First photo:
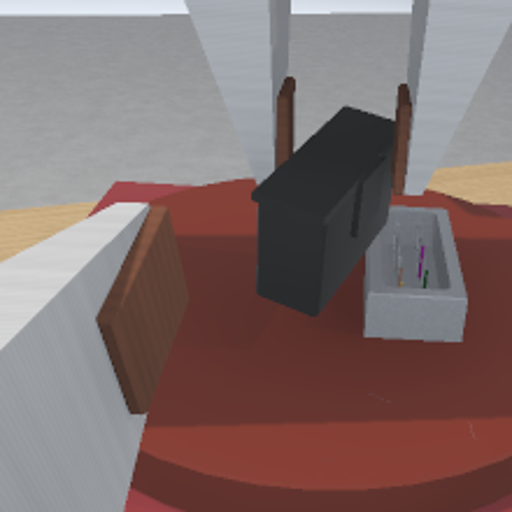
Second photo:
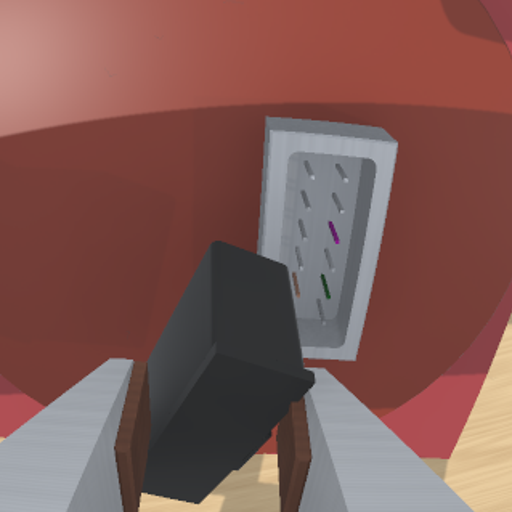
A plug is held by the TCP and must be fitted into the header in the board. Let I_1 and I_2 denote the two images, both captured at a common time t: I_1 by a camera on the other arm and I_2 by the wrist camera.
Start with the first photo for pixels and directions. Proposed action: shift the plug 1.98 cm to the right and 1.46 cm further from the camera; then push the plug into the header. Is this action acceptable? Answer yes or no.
No. Swing the plug's back end 3 deg to the left and 10 deg further from the camera, pivoting on its leading end. Roll it 23 deg anticlockwise, as seen from its back end. Then make that move, and slide it straight in.
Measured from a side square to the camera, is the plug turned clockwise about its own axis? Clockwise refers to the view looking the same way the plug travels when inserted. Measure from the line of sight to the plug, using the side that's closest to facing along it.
yes
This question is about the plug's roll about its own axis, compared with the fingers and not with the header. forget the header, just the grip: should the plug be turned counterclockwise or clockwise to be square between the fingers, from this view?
counterclockwise
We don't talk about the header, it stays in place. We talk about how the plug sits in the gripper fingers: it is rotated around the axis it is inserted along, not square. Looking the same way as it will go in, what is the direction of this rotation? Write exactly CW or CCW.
CW
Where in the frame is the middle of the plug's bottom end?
x=326, y=254
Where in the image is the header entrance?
x=412, y=245
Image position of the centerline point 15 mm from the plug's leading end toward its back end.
x=331, y=199
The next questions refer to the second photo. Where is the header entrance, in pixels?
x=320, y=259
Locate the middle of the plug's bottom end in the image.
x=206, y=327
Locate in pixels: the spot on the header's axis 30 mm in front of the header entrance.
x=349, y=360
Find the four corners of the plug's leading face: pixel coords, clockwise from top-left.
x=213, y=237, x=291, y=266, x=201, y=394, x=137, y=377
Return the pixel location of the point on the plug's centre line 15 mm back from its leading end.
x=206, y=389
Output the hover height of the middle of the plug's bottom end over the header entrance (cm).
0.38
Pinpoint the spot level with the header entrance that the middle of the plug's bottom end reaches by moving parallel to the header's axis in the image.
x=207, y=316
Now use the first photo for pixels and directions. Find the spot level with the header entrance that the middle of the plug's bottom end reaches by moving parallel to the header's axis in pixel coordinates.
x=325, y=269
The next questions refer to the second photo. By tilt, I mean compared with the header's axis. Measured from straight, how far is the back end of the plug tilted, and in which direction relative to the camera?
11°, away from the camera
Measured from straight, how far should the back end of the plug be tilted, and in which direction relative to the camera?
11°, toward the camera
